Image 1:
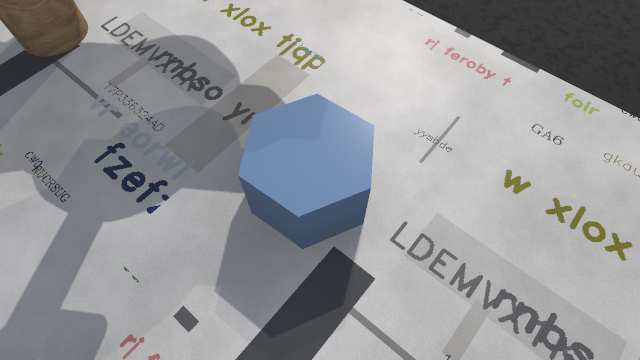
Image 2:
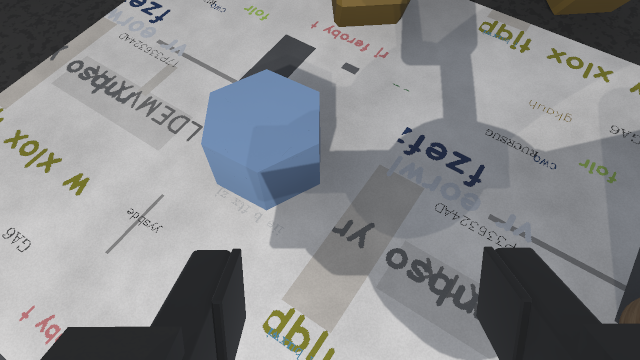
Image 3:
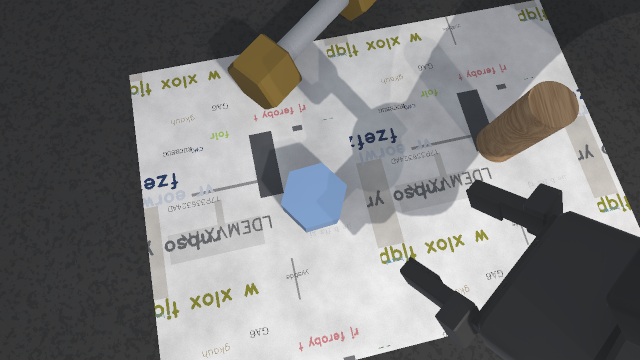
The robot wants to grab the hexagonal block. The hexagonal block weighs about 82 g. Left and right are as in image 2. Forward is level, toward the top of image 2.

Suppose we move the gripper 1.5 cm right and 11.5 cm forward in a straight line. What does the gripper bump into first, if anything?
Nothing
